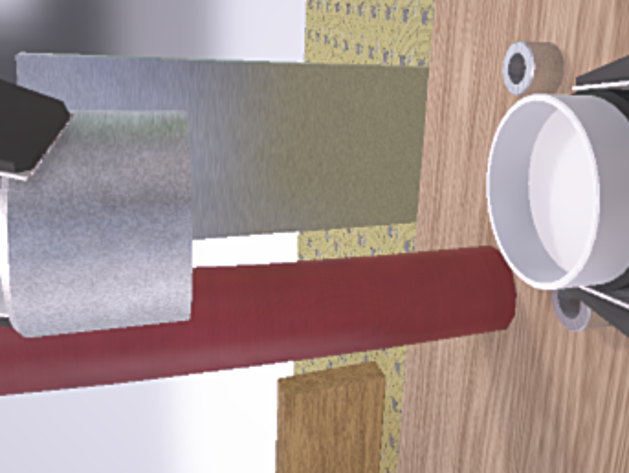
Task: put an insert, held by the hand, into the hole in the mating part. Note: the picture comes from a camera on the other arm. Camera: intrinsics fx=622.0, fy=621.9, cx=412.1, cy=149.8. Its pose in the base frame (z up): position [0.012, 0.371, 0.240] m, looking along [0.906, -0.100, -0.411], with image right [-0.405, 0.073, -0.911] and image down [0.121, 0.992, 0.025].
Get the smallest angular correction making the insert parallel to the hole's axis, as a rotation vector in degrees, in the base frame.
[0, 0, 0]

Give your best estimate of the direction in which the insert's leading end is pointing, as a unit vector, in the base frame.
[-0.03, 0.02, -1.00]

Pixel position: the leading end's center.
(186, 214)

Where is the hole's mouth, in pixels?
(533, 191)

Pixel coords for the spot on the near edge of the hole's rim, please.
(592, 188)

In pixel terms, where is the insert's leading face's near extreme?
(192, 214)

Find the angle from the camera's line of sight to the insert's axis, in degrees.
87°

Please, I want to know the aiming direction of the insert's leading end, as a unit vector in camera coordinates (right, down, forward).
[0.92, -0.01, 0.39]

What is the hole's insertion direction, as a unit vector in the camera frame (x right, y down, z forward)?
[0.92, -0.01, 0.39]

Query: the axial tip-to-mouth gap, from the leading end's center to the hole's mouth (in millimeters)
65.8 mm

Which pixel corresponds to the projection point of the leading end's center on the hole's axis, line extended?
(186, 205)

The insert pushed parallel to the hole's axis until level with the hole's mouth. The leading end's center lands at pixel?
(528, 198)
